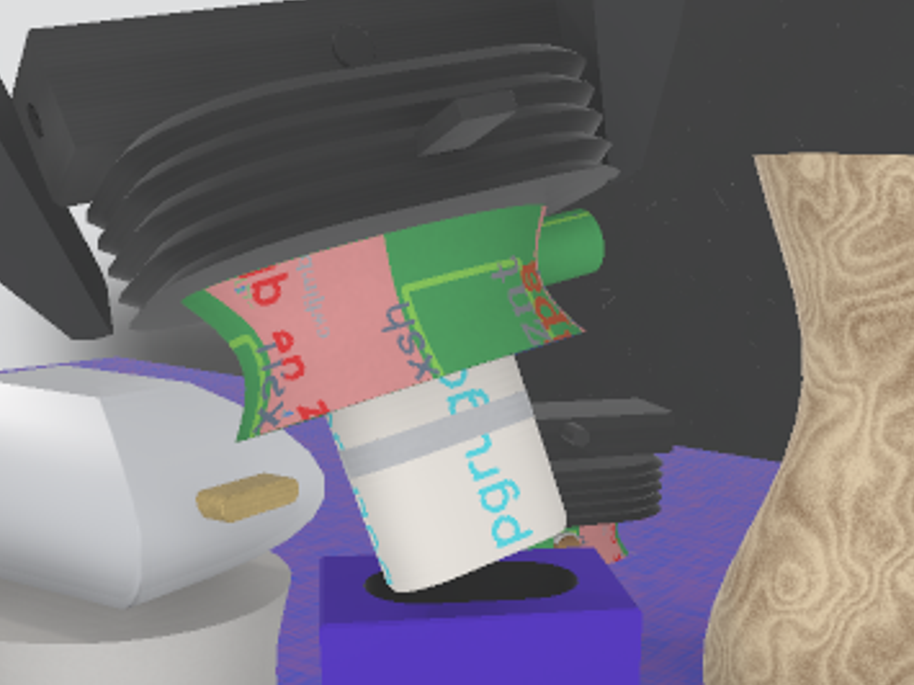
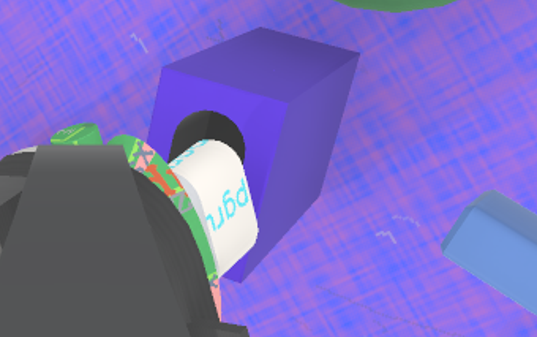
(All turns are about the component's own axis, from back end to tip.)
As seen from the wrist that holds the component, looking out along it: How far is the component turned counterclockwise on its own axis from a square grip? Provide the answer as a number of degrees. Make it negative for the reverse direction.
22
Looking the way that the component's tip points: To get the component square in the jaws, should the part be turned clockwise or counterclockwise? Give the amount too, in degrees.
clockwise, 22 degrees
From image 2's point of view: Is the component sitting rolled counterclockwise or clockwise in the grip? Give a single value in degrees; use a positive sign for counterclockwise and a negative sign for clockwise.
22
